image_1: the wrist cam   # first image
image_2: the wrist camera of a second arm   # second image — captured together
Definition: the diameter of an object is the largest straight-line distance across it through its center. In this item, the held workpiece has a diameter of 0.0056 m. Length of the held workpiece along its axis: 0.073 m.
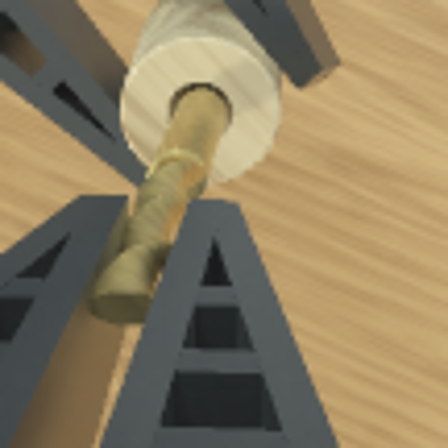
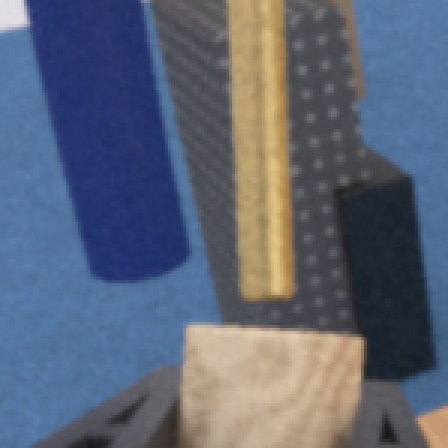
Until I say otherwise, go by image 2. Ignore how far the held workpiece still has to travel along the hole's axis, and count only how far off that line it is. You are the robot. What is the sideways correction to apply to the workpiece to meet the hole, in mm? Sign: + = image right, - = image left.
+1 mm
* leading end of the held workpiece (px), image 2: [267, 298]

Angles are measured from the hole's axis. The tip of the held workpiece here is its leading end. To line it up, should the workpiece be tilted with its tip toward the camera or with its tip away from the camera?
Tilt it 6° with its tip toward the camera.
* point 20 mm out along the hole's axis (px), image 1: [188, 179]
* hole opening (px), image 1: [200, 113]

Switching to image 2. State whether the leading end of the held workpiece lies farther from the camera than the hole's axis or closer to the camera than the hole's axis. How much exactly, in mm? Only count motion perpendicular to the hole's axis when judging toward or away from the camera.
closer, 1 mm
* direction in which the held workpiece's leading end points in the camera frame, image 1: [-0.06, -0.15, 0.99]
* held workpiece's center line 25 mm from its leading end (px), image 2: [257, 54]
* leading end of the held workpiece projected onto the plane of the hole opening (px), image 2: [264, 330]
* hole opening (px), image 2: [276, 331]
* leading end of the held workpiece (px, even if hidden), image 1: [201, 112]
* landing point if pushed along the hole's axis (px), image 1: [203, 102]
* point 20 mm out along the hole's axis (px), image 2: [291, 141]

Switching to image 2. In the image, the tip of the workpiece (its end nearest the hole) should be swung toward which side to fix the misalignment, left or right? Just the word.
left

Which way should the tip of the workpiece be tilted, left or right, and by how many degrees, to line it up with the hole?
Left, 7 degrees
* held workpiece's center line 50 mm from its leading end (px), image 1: [159, 224]
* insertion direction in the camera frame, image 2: [-0.08, 1.00, -0.01]

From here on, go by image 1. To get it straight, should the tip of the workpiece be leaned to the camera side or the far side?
Lean it 9° to the camera side.

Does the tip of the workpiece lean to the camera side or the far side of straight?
It leans to the far side, by 9°.

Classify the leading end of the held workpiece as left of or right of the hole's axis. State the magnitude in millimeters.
0 mm

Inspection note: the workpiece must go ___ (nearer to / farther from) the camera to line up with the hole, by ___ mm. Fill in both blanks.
Farther from, 1 mm
